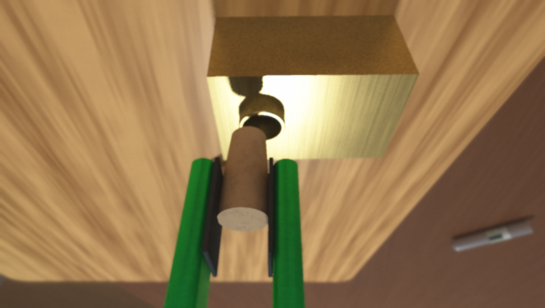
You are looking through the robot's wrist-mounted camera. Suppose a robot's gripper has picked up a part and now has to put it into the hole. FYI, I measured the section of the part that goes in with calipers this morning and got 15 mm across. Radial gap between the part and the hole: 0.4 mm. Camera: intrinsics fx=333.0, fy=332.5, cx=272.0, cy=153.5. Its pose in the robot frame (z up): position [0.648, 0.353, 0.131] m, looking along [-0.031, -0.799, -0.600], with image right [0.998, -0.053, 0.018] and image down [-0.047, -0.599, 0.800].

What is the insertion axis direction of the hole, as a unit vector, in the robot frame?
[0.00, 0.00, -1.00]
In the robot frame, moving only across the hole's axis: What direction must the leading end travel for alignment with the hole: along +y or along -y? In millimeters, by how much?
5.2 mm -y
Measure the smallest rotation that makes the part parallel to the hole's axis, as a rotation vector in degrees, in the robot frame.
[1, 1, 0]
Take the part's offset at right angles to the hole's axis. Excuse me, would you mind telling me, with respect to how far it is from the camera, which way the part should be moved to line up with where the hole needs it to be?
Farther from the camera
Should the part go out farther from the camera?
Yes
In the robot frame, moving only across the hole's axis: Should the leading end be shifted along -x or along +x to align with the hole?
+x
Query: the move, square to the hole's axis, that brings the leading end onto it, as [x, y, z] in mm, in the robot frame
[4.5, -5.2, 0.0]
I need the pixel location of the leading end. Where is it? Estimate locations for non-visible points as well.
(248, 138)
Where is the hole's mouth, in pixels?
(262, 128)
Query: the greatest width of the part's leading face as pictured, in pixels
35
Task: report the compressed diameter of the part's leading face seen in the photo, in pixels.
23
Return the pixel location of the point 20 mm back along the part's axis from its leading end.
(245, 184)
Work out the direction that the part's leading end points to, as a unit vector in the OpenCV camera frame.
[0.01, -0.79, 0.62]
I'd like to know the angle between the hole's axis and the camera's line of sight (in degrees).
49
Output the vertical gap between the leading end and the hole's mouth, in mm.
9.1
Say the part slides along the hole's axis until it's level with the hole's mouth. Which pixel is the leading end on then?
(249, 119)
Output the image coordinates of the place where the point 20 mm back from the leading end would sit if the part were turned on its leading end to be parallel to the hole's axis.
(247, 184)
